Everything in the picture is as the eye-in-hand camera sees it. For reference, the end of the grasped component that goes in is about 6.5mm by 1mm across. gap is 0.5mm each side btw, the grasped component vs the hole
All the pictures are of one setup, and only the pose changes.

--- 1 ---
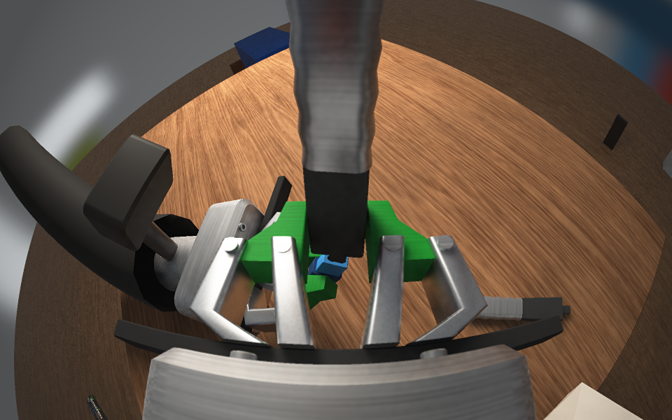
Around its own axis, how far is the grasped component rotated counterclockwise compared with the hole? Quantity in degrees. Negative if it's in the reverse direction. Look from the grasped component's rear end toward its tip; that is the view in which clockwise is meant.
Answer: -0.3

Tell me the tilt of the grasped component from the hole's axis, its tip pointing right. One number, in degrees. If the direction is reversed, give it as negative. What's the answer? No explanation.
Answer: 18.3

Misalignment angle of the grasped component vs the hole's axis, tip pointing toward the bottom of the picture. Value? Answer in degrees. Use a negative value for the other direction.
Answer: 9.7

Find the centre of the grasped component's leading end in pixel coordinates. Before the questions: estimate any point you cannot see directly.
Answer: (337, 261)

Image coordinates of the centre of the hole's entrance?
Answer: (336, 259)

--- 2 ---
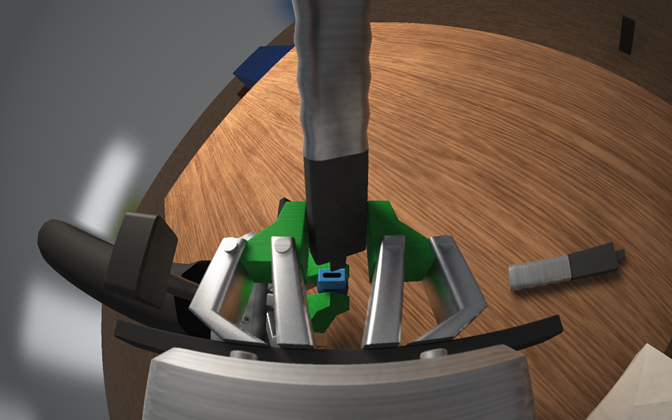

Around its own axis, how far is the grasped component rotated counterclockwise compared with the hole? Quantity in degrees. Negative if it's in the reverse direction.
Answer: 22.4

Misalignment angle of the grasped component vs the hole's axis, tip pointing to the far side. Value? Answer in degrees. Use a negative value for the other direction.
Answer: -19.5

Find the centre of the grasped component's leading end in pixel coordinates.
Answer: (338, 268)

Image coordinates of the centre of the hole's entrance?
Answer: (332, 275)

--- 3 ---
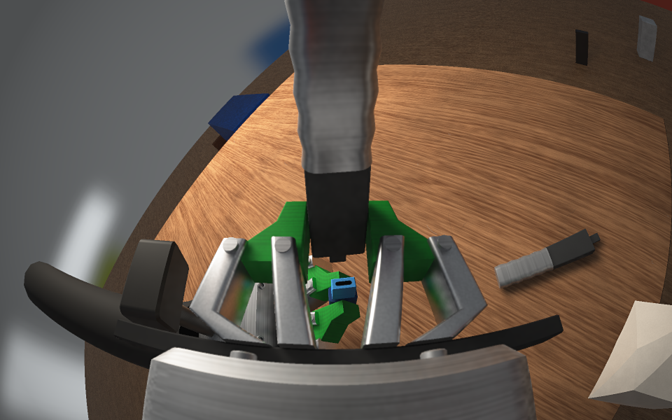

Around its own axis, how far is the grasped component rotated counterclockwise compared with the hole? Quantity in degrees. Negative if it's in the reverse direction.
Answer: -1.2

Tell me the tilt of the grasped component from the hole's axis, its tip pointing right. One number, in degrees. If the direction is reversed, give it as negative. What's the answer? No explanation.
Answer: 1.2

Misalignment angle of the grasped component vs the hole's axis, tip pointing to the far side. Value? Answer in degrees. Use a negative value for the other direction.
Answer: 0.4

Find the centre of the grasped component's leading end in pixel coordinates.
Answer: (337, 261)

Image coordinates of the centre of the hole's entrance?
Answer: (343, 283)

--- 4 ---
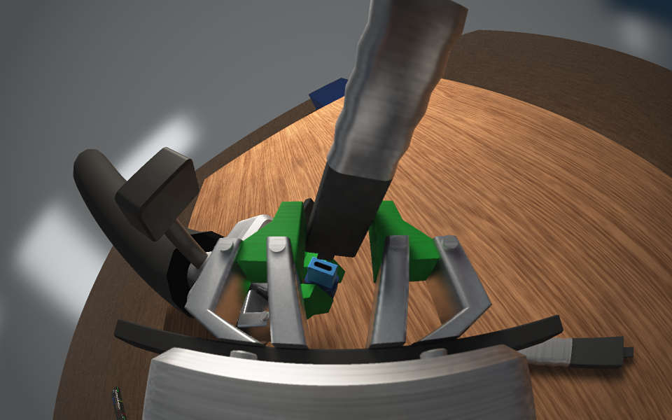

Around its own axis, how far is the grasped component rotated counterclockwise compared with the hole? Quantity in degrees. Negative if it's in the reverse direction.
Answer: 19.8

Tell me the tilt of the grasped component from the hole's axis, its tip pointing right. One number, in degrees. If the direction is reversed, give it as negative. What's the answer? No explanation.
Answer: -8.0

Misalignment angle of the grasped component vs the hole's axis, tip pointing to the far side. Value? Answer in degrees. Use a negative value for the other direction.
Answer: 0.6

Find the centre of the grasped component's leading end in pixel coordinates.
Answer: (324, 259)

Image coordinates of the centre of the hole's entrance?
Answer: (323, 266)

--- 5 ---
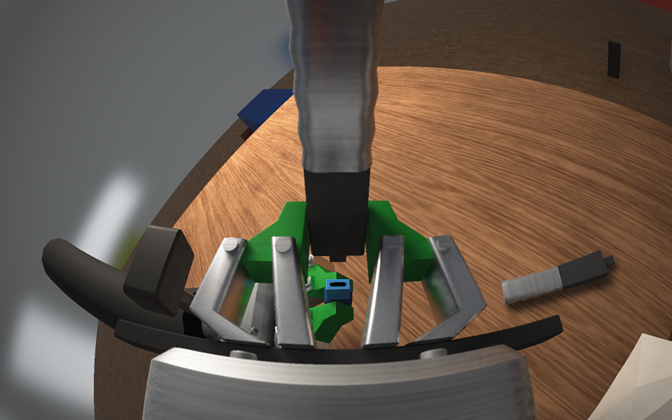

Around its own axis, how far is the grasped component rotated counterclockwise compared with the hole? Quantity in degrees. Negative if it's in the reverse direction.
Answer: 0.0

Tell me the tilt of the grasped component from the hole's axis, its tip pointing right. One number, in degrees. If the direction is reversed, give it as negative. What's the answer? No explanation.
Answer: 0.0

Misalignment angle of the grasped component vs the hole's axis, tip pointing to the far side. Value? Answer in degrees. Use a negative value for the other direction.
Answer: 0.0

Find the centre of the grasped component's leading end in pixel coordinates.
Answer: (337, 261)

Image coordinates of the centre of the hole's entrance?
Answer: (338, 284)

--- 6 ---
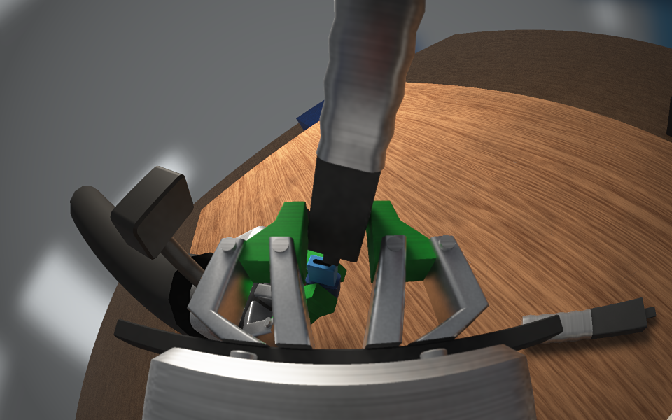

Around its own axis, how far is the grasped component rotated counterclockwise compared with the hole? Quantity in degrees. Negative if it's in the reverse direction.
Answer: 0.9

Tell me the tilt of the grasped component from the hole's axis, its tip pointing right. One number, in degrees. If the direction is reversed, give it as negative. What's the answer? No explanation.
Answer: -6.4

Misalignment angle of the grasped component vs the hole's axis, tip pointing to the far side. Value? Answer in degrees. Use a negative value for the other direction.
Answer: 1.4

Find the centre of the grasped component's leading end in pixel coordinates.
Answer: (330, 263)

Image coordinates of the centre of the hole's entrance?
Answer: (322, 262)

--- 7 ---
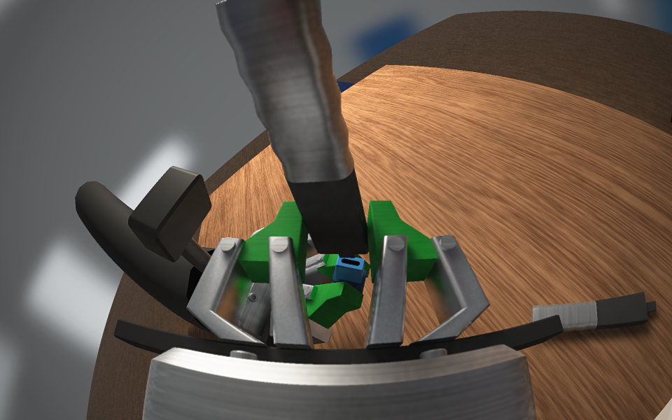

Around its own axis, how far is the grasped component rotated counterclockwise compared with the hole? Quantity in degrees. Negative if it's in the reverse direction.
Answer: 7.7

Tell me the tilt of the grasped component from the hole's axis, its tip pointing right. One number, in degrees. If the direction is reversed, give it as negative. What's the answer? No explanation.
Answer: 9.4

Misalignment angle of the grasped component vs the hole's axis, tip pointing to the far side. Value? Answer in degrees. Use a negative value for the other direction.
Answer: 5.3

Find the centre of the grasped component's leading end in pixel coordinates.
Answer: (347, 256)

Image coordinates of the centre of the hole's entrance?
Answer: (350, 262)

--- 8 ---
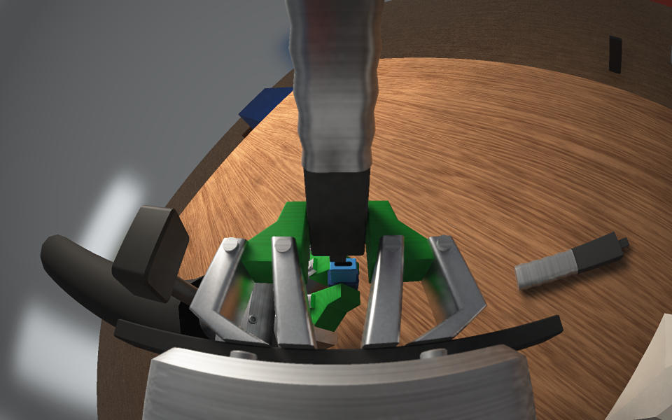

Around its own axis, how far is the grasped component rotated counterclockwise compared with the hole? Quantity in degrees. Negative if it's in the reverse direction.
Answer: 0.0

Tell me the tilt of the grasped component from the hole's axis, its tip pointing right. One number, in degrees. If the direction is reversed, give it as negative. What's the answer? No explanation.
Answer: -0.7

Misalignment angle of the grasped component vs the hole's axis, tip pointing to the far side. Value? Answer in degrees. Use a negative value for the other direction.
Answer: 0.0

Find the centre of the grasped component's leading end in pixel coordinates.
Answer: (337, 261)

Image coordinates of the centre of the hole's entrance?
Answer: (343, 264)
